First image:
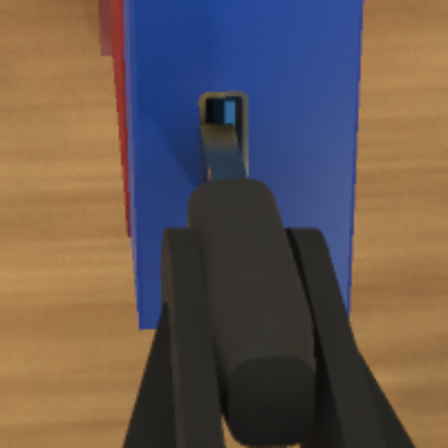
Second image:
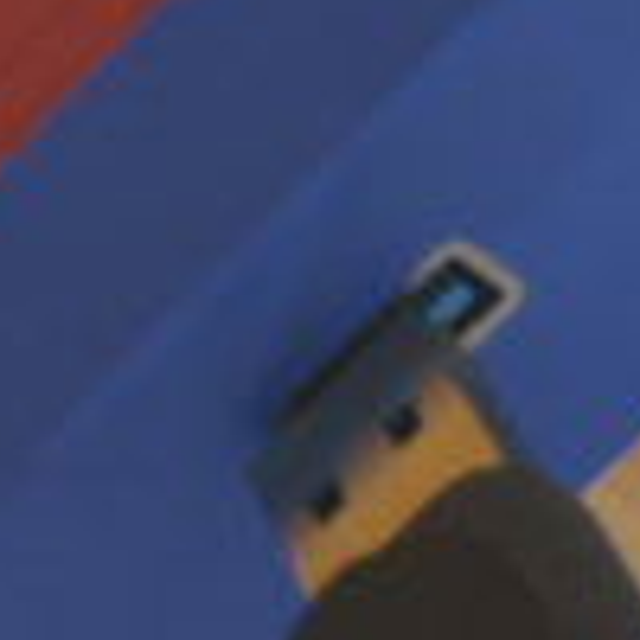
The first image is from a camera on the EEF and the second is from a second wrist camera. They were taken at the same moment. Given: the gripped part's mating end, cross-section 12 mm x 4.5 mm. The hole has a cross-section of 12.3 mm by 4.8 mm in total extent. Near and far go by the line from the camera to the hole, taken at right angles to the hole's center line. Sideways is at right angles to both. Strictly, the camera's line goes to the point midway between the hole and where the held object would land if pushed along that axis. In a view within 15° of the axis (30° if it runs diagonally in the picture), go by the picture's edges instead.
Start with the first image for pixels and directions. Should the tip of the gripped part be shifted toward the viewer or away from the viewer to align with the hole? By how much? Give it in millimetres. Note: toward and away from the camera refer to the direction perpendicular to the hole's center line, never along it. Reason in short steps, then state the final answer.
The first image: tip at (216, 163), hole at (223, 138)
The second image: tip at (351, 402), hole at (395, 356)
Let g be the gap along the axis, d the offset away from the first image's camera, and s the offset to the right in the first image
s ≈ -1.7 mm
In the first image it looks 2.8 mm out along the axis: 0.58 g + 0.81 d + 0.01 s = 2.8
In the second image it looks -3.0 mm across the axis (right is positive): -0.87 d + 0.5 s = -3.0
Solving: g = 1.4 mm, d = 2.5 mm
Answer: 2.5 mm toward
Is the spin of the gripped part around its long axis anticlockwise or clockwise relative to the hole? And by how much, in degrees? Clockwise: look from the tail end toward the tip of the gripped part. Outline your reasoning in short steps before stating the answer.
Across its tip, its midline runs from (199, 164) to (233, 162)
Matched to the hole, that would run from (199, 163) to (233, 162)
So it's rolled about 1° anticlockwise
Answer: 1° anticlockwise
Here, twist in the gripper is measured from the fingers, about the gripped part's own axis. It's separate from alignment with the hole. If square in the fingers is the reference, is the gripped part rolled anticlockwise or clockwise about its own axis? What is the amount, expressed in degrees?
3° anticlockwise
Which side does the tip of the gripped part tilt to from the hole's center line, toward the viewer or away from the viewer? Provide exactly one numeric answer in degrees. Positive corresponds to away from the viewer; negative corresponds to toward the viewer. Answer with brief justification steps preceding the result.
If it were straight, the gripped part would be seen about 37° from end-on
It's seen about 37° from end-on
Its tail end leans 37 - 37 = 0°
Answer: 0
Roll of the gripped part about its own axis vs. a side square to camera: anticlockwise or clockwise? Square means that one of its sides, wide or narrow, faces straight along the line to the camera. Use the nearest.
Clockwise
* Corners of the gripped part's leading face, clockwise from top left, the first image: (198, 124), (233, 122), (234, 201), (200, 203)
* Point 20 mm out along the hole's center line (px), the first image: (250, 245)
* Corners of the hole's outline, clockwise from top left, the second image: (280, 420), (452, 250), (509, 293), (340, 459)
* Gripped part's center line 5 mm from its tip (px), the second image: (390, 473)
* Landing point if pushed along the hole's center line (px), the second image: (342, 385)
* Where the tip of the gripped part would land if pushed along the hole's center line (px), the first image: (215, 157)
